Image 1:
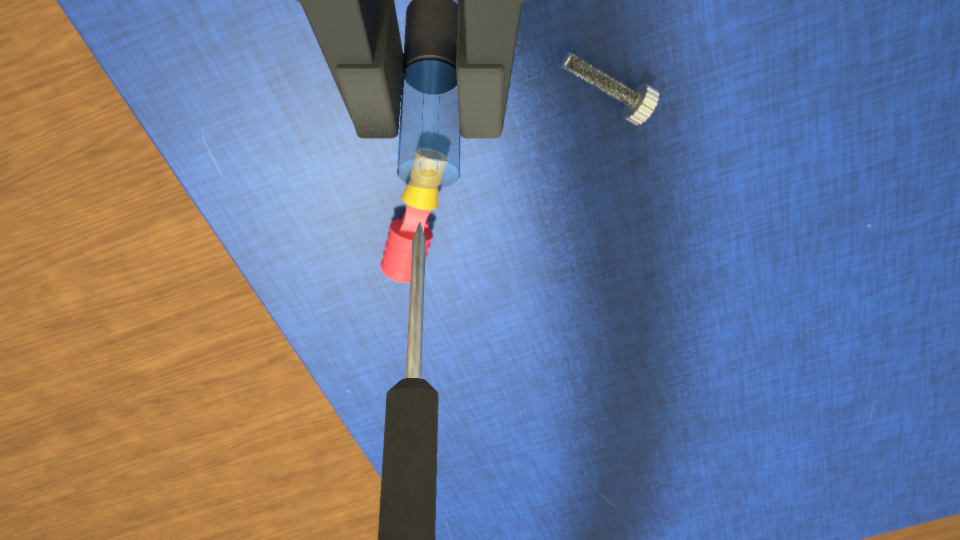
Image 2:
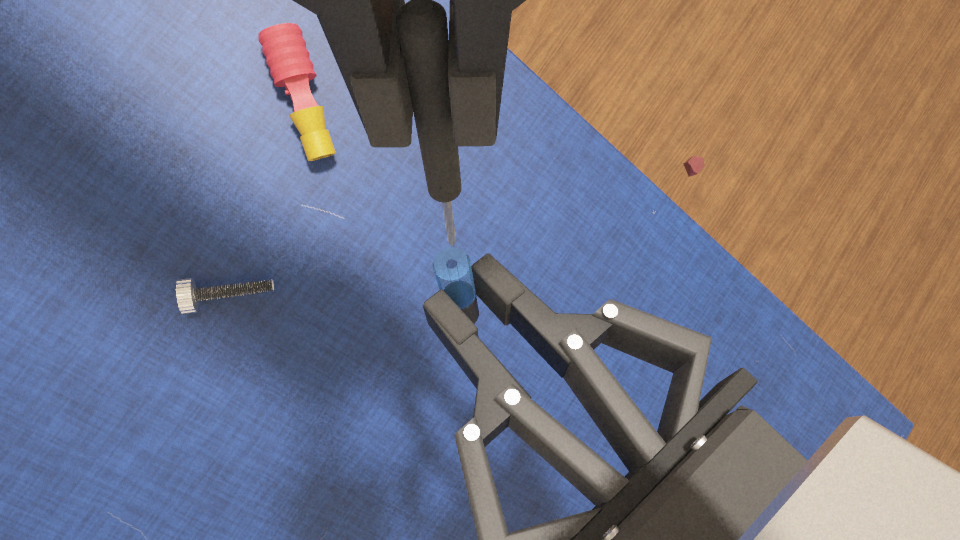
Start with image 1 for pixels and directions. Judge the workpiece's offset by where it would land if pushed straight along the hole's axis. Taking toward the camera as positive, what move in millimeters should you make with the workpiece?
-1 mm
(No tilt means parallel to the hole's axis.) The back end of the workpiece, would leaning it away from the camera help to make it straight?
Yes
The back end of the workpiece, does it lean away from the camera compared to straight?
No
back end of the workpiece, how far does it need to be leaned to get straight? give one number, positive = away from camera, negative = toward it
+5°
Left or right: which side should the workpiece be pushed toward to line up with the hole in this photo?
right
